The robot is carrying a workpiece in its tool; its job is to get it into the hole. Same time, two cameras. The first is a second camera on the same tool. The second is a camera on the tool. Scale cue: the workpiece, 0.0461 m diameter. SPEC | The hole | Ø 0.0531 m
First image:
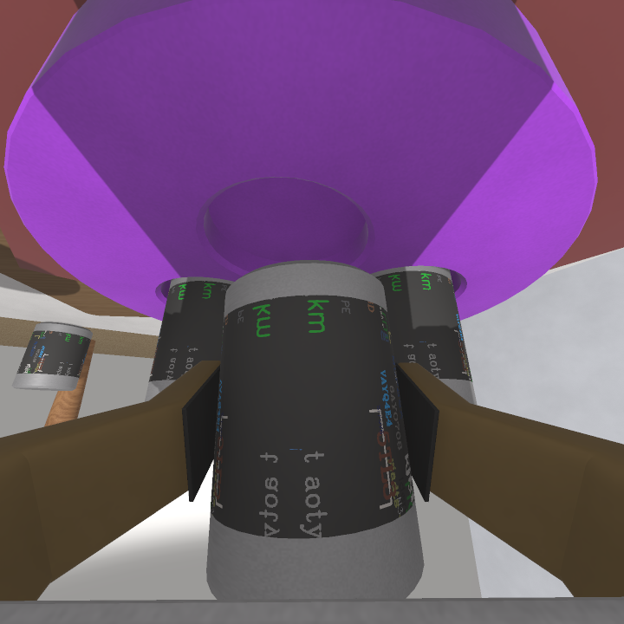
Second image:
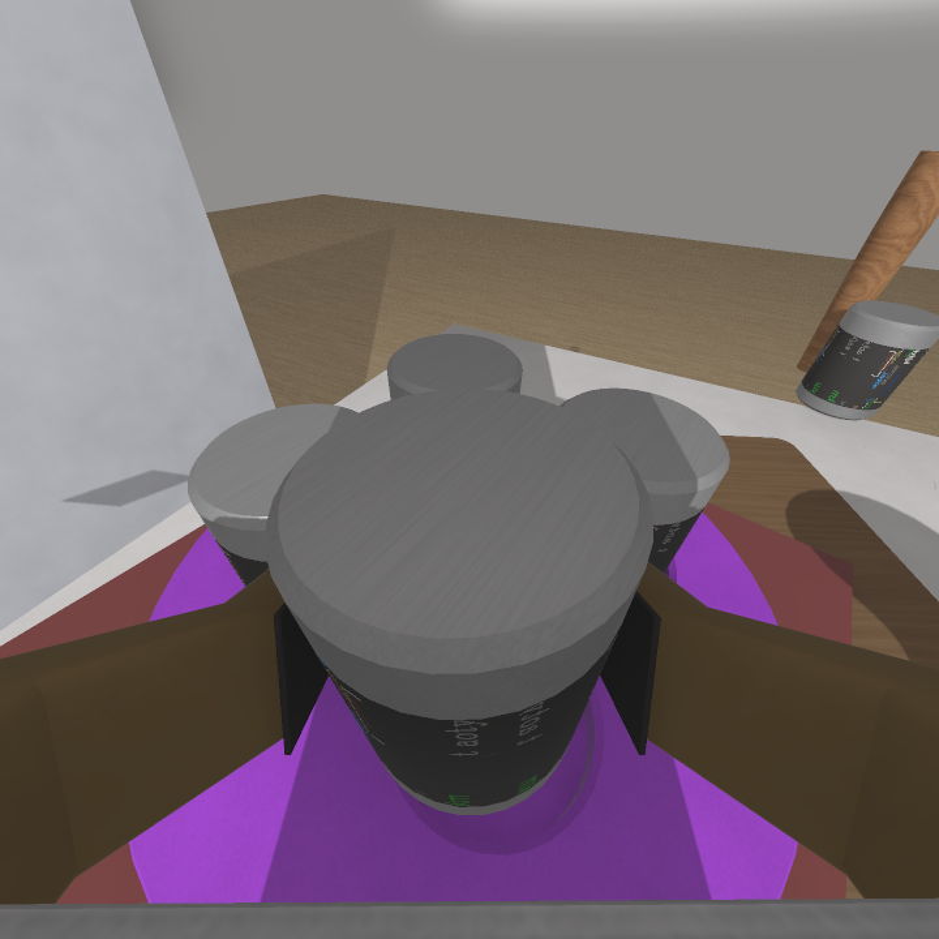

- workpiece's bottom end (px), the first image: [305, 295]
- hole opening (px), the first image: [287, 247]
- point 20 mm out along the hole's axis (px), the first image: [285, 303]
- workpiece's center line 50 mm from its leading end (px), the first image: [312, 486]
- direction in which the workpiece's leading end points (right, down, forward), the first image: [-0.04, -0.94, 0.33]
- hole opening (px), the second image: [492, 703]
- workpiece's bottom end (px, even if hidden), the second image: [471, 684]
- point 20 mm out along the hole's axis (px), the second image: [498, 673]
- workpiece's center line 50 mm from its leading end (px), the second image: [462, 543]
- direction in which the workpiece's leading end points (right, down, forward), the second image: [0.03, 0.76, 0.65]
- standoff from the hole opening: 0.0181 m
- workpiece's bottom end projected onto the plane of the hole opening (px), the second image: [469, 710]
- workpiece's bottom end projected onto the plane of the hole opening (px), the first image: [306, 245]
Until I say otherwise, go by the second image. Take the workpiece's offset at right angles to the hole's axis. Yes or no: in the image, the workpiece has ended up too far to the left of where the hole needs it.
Yes
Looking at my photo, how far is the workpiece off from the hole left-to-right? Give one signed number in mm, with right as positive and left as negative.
-5.8 mm
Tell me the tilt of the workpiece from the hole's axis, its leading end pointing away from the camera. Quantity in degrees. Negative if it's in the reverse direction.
-1
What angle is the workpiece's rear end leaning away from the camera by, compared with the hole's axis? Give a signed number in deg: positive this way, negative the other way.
1
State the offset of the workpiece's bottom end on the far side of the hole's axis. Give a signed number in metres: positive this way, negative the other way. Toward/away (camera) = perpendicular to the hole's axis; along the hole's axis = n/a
-0.0027
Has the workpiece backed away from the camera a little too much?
No
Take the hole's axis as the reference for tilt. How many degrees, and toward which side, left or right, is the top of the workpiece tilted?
3 degrees, left
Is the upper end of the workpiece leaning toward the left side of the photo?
Yes
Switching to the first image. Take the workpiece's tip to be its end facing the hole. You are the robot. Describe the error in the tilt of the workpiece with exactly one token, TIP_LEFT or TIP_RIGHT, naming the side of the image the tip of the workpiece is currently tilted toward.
TIP_LEFT
